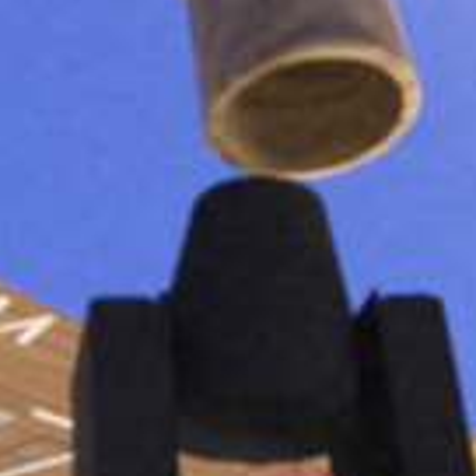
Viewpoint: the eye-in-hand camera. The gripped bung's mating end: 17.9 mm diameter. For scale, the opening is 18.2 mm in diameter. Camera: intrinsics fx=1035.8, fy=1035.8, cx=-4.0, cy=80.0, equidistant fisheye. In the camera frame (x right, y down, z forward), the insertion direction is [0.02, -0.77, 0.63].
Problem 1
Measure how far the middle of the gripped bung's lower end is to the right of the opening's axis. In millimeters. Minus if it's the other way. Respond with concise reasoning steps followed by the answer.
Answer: Leading end at [258, 212], opening at [312, 119]
Gap along the axis ≈ 4.3 mm
Pushed straight in, it lands at [253, 176]
Its miss has a component of 68.2 px to the left
Scale that way ≈ 10.09 px/mm
Offset = 68.2 / 10.09 = 6.8 mm
So: -6.8

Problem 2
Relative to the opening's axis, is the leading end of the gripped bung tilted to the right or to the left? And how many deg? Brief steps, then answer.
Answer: Leading end at [258, 212]
20 mm back along its center line: [255, 401]
If it were straight, that would be at [283, 399]
The difference has a component of 27.5 px to the left
At about 11.08 px/mm, that's 27.5 / 11.08 = 2.5 mm
Its back end leans asin(2.5 / 20) = 7° that way, so its leading end points to the right
So: right, 7°

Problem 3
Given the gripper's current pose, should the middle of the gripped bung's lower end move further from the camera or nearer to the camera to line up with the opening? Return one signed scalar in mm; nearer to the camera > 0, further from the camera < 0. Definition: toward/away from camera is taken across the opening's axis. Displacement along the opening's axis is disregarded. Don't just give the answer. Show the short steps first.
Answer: Leading end at [258, 212], opening at [312, 119]
Gap along the axis ≈ 4.3 mm
Pushed straight in, it lands at [253, 176]
Its miss has a component of 45.2 px further from the camera
Scale that way ≈ 5.71 px/mm
Offset = 45.2 / 5.71 = 7.9 mm
So: 7.9

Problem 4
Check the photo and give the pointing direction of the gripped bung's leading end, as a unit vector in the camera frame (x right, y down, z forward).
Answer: [0.14, -0.78, 0.61]

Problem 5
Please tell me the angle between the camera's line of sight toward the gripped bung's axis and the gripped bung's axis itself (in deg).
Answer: 59°
